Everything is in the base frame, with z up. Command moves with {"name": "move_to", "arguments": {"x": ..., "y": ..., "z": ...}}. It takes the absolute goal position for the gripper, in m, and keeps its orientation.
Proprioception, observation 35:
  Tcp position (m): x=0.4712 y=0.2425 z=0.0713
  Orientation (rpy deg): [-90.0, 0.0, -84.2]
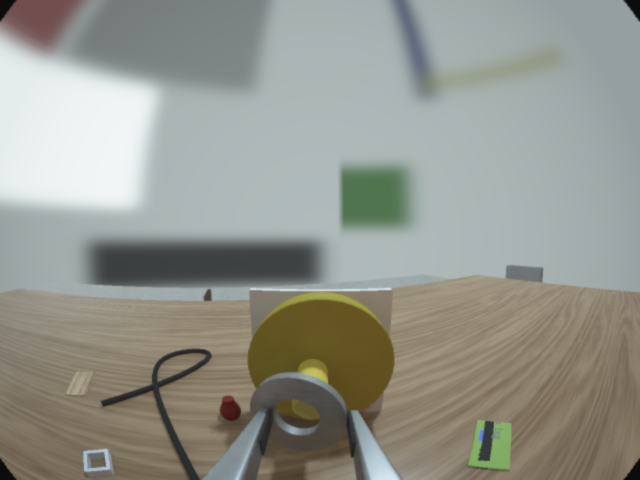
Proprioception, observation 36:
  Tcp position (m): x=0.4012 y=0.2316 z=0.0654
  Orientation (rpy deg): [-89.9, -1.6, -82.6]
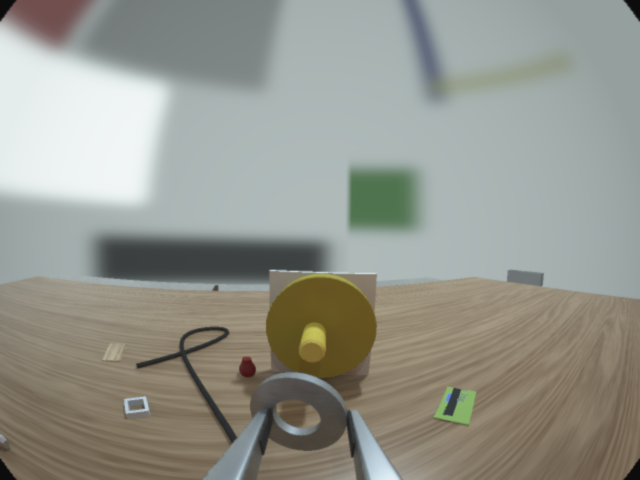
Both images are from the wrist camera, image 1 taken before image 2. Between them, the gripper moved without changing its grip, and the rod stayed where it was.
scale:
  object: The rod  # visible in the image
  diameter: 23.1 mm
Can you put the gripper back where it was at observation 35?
{"name": "move_to", "arguments": {"x": 0.4712, "y": 0.2425, "z": 0.0713}}
